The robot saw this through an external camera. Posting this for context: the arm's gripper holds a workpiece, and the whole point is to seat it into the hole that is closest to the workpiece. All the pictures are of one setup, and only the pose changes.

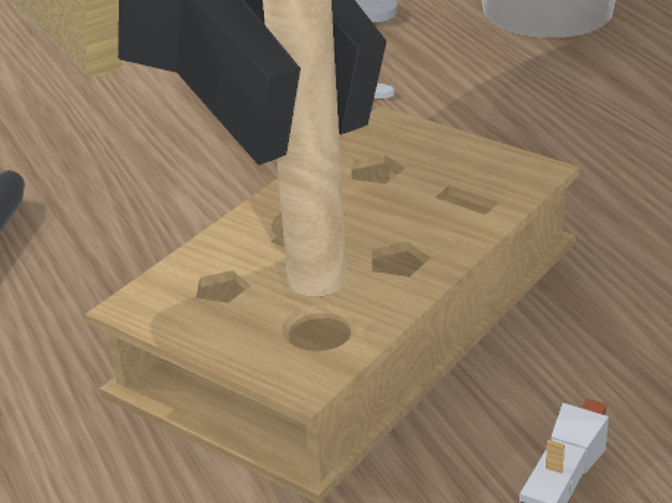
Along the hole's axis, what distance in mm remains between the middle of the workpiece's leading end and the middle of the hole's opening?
12.5 mm

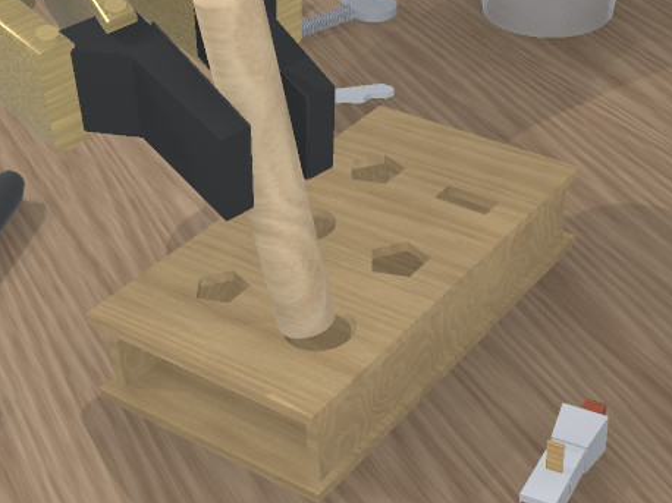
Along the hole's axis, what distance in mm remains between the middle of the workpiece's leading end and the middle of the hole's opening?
1.6 mm

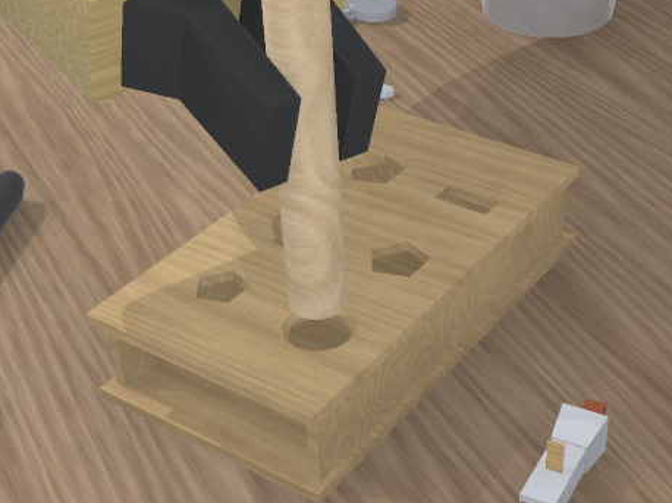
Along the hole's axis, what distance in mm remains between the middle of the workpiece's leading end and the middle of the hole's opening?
6.2 mm

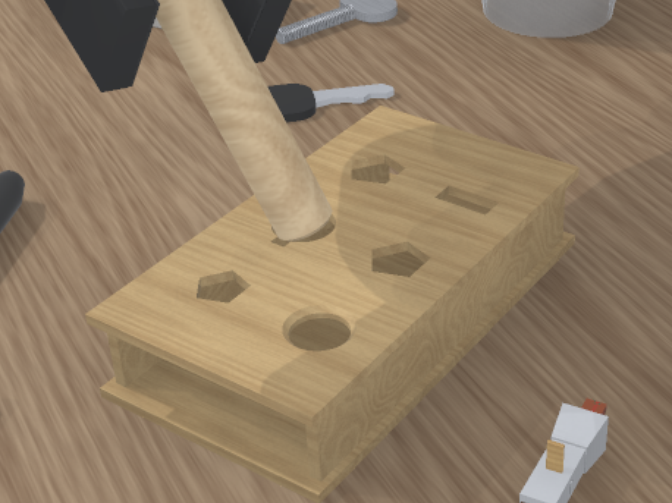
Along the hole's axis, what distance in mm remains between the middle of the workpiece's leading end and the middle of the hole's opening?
26.1 mm

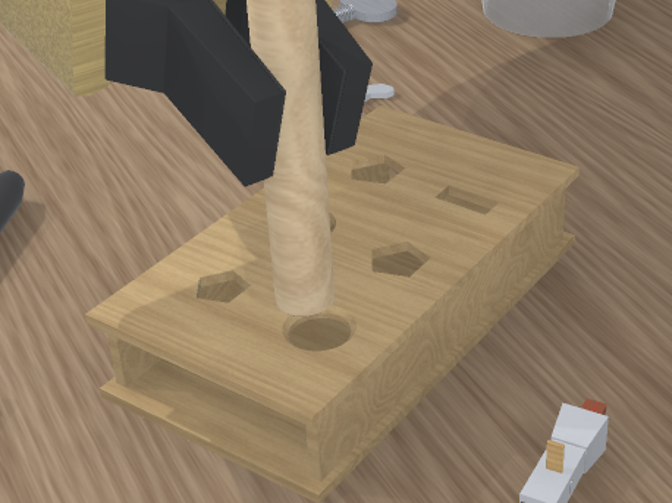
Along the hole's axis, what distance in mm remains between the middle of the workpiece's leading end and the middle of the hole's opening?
8.8 mm

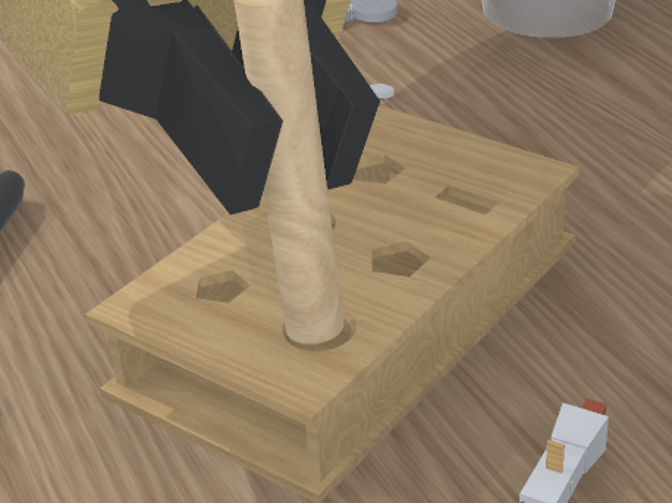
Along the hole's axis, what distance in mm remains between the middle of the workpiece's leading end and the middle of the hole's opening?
1.2 mm

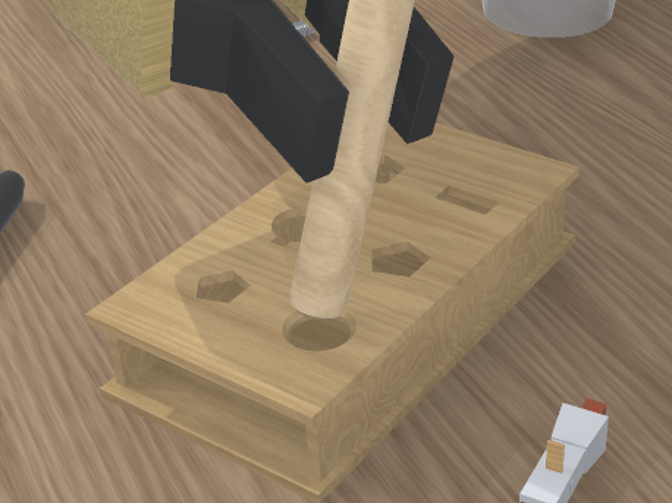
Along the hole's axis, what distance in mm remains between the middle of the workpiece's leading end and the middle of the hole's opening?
5.3 mm

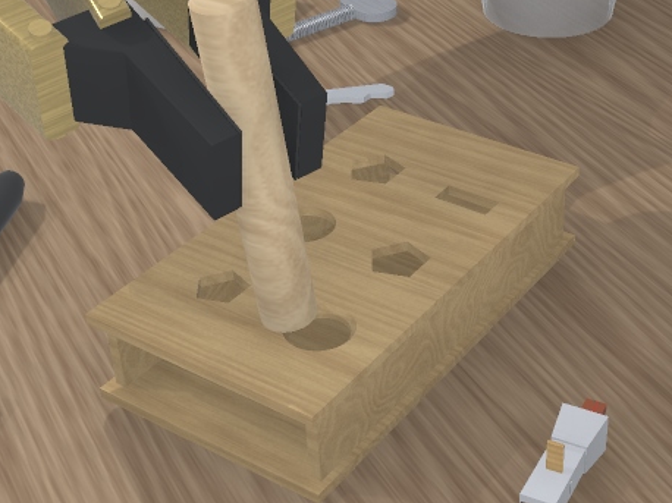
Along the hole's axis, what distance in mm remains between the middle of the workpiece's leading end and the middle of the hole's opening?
0.7 mm
